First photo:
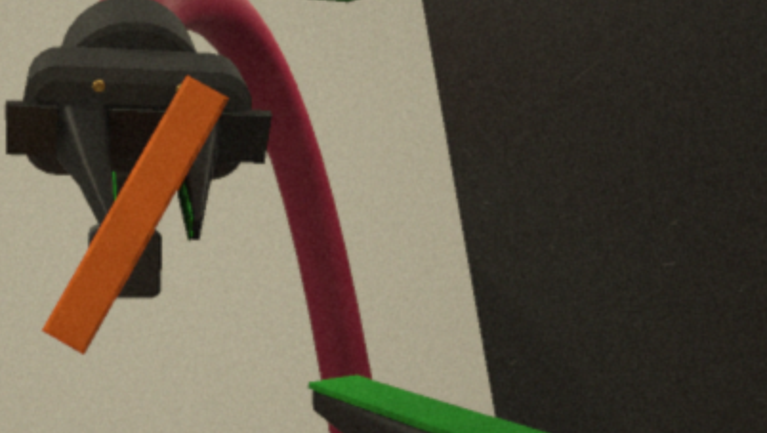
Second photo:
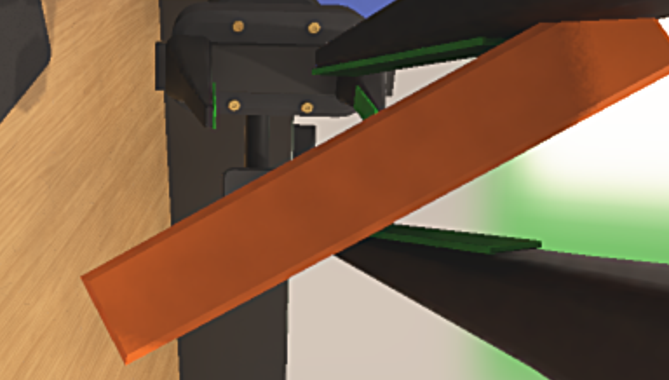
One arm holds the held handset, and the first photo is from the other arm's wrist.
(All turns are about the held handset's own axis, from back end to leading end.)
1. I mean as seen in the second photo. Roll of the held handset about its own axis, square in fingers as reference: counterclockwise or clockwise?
counterclockwise
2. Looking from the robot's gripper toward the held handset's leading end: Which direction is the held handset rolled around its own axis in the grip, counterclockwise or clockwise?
counterclockwise
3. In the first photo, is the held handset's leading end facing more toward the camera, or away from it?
toward
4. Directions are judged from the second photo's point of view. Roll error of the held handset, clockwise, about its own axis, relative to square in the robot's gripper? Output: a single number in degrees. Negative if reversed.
-28
